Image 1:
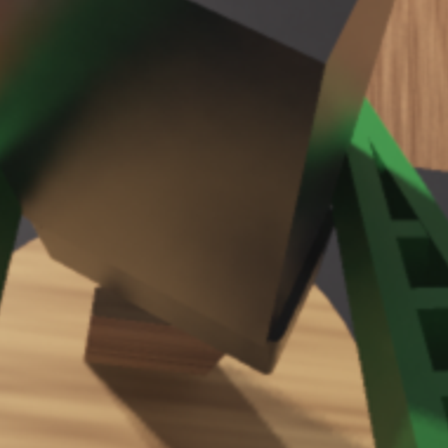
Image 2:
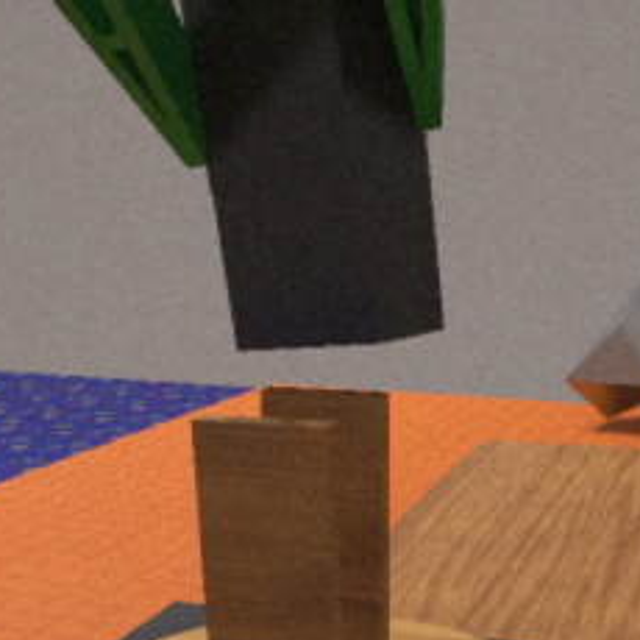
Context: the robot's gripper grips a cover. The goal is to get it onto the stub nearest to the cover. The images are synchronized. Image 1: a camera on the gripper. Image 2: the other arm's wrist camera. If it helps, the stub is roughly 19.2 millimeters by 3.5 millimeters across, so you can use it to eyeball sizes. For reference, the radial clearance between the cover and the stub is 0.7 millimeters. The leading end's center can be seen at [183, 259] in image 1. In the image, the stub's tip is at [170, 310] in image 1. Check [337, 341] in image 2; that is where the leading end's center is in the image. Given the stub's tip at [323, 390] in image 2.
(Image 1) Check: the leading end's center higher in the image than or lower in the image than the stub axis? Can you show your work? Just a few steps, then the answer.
Leading end at [183, 259], stub at [170, 310]
Gap along the axis ≈ 6.5 mm
Pushed straight on, it lands at [178, 269]
Its miss has a component of 40.9 px toward the top of the picture
Scale that way ≈ 8.39 px/mm
Offset = 40.9 / 8.39 = 4.9 mm
Answer: higher

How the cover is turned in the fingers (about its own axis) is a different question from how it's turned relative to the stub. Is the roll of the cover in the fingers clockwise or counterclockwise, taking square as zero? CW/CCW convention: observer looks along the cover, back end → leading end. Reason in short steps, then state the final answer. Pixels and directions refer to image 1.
Across its leading end, its midline runs from [75, 201] to [297, 319]
Square in the fingers, that would run from [58, 261] to [309, 256]
So it's rolled about 28° clockwise
Answer: clockwise

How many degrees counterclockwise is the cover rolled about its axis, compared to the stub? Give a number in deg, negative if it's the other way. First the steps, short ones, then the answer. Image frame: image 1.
Across its leading end, its midline runs from [75, 201] to [297, 319]
Matched to the stub, that would run from [59, 247] to [309, 271]
So it's rolled about 22° clockwise
Answer: -22

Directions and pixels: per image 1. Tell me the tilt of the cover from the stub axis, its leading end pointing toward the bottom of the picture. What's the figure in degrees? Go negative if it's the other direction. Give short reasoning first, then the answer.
Leading end at [183, 259]
50 mm back along its center line: [169, 119]
If it were straight, that would be at [241, 137]
The difference has a component of 17.3 px toward the top of the picture
At about 11.71 px/mm, that's 17.3 / 11.71 = 1.5 mm
Its back end leans asin(1.5 / 50) = 2° that way, so its leading end points toward the bottom of the picture
Answer: +2

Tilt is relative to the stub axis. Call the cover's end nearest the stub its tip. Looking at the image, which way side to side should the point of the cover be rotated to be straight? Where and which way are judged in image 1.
Left

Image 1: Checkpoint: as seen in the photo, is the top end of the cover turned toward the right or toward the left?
left

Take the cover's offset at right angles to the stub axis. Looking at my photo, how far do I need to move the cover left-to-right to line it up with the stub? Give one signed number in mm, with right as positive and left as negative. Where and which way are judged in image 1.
-1.0 mm

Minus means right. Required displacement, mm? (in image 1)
1.0 mm
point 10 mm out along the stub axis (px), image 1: [177, 296]
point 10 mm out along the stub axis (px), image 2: [322, 320]
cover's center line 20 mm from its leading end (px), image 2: [319, 196]
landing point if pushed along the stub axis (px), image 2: [338, 385]

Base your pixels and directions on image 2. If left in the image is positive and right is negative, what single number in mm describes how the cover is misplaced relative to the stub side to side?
-2.2 mm

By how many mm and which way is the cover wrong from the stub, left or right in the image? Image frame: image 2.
2.2 mm right
